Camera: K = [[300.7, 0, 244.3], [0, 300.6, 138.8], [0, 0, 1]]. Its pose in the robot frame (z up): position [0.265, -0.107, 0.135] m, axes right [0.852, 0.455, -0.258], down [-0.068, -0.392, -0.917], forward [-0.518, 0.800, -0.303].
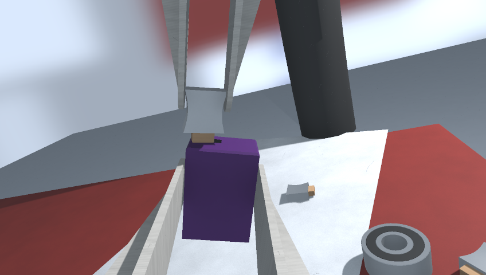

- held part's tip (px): [202, 141]
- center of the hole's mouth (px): [210, 140]
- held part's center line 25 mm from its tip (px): [205, 90]
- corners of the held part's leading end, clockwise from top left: [191, 139], [211, 139], [213, 142], [192, 142]
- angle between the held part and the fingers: 0°
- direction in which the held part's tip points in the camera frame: [-0.10, 0.94, 0.31]
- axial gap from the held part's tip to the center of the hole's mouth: 0.3 mm
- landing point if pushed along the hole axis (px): [202, 141]

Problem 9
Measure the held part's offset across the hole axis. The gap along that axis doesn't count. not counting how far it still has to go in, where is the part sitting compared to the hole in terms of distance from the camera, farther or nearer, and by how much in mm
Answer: nearer, 2.4 mm

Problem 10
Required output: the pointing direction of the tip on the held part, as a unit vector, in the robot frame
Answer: [-0.31, -0.17, -0.94]

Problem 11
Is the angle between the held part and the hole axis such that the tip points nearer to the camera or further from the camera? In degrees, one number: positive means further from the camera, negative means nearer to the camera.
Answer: 0

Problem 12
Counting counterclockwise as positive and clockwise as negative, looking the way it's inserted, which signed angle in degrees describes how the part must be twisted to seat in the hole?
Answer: -13°

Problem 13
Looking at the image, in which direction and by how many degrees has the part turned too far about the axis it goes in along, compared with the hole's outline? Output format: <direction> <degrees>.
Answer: counterclockwise 13
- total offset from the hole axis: 4.6 mm
